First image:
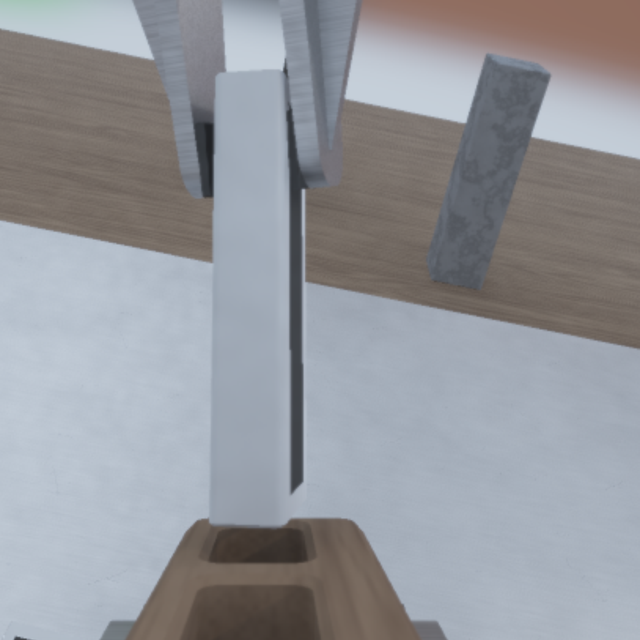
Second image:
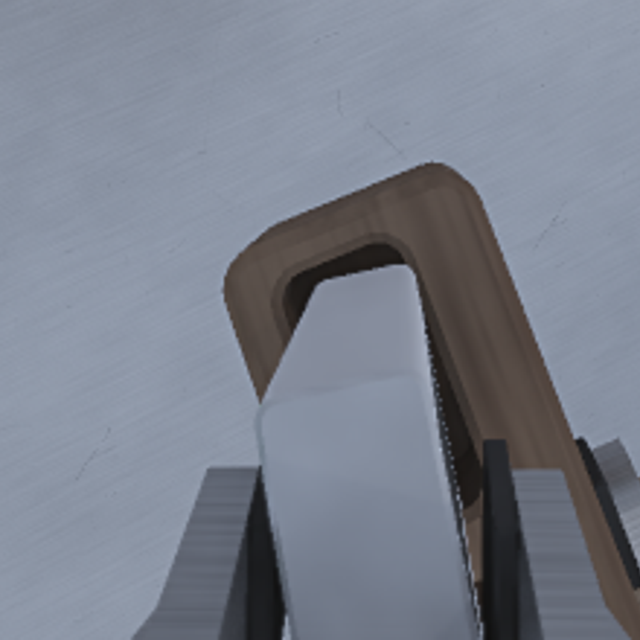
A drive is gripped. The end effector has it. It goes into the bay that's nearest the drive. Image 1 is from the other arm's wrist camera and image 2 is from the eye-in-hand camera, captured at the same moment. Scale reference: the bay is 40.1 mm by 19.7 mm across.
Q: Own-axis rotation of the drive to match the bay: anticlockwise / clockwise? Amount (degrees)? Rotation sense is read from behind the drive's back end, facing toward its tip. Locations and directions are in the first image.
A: 9.6° anticlockwise
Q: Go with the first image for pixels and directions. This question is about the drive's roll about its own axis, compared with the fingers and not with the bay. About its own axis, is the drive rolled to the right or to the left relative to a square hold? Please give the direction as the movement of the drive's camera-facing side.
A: Right
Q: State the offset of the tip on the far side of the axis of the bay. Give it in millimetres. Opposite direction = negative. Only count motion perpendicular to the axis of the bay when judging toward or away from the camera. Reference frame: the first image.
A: -0.3
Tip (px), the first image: (262, 511)
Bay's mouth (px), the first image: (259, 538)
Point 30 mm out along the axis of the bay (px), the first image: (259, 394)
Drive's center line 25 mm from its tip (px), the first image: (262, 392)
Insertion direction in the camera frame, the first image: [0.00, 0.98, -0.17]
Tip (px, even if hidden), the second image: (385, 397)
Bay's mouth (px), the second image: (381, 390)
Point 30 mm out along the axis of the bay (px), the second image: (379, 433)
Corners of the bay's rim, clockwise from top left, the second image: (272, 284), (394, 234), (494, 499), (368, 554)
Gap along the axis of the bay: 5.5 mm
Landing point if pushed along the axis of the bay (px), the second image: (386, 390)
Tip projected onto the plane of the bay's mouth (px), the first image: (262, 539)
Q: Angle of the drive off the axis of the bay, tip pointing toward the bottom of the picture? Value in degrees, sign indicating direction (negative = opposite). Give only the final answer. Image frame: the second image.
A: 0.0
